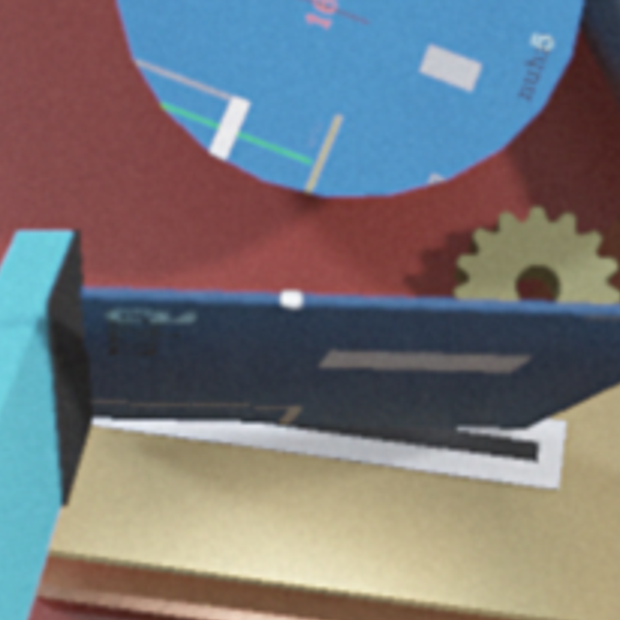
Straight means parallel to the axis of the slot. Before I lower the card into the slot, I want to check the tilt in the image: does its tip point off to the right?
No
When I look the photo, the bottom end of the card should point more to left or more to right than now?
right
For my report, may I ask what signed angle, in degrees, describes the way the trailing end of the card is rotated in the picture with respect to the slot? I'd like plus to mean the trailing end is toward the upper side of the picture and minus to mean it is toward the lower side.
-4°
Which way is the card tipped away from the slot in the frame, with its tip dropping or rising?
rising
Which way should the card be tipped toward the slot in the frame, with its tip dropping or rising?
dropping
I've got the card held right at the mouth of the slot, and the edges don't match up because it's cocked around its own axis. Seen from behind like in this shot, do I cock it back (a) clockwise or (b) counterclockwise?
a
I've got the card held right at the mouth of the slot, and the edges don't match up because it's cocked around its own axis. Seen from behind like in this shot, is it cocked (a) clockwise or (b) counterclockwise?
b
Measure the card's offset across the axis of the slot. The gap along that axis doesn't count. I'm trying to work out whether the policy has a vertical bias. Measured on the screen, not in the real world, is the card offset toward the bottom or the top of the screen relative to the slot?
Bottom
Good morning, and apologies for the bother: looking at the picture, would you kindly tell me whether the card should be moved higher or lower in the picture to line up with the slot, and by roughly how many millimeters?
Higher, by 0.7 mm
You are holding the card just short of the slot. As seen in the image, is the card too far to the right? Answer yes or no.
No
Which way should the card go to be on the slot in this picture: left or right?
right
